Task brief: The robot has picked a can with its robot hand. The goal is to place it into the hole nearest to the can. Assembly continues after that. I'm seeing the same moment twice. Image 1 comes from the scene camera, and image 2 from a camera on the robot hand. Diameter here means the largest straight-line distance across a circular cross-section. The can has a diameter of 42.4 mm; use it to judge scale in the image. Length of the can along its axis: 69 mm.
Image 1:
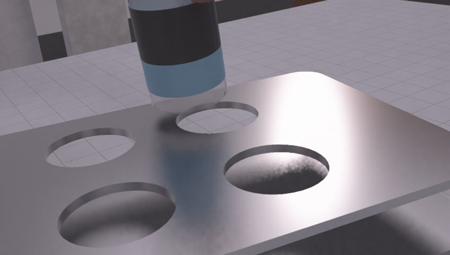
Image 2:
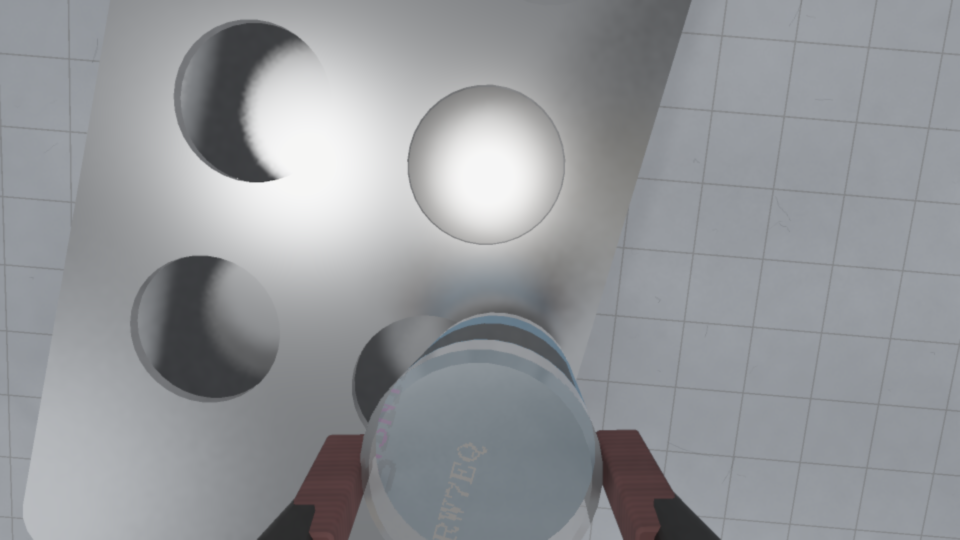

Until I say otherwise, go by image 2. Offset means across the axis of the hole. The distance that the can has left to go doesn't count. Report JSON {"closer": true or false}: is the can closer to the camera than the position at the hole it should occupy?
{"closer": true}
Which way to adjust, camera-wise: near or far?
Far.
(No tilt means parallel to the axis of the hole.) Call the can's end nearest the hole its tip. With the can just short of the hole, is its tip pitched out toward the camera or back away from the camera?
Back away from the camera
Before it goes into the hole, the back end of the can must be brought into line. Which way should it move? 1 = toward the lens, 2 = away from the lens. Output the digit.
2
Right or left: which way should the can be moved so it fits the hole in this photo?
left
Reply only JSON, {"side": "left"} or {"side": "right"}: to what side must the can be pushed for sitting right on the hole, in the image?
{"side": "left"}
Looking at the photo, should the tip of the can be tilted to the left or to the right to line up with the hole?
To the left.
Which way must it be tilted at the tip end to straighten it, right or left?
left
